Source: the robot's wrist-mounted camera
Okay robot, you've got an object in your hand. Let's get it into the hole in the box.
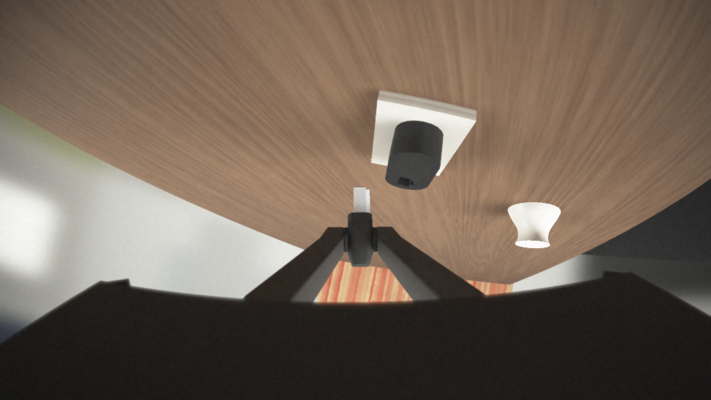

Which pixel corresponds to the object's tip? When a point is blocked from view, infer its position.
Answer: (359, 190)
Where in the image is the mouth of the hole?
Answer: (404, 181)
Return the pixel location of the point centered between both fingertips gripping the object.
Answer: (360, 235)
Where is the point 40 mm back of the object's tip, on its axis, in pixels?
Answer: (360, 262)
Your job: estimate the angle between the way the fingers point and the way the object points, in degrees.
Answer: 61 degrees
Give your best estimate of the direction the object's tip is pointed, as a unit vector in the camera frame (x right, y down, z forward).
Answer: [-0.01, -0.94, 0.33]
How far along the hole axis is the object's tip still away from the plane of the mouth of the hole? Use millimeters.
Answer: 8.1 mm
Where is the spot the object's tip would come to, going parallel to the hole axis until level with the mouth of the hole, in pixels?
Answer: (362, 177)
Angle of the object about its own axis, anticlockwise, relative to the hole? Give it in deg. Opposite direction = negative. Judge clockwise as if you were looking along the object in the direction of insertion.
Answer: 0
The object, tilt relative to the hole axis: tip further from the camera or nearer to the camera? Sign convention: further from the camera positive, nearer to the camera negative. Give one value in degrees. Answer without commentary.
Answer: 3
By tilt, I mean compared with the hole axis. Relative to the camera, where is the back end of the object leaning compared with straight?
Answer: Toward the camera
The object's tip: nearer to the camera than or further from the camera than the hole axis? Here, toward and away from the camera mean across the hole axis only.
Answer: Further
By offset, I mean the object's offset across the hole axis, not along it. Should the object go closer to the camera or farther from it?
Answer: Closer
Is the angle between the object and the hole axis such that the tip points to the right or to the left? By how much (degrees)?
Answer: Left, 12 degrees
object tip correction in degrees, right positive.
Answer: 12
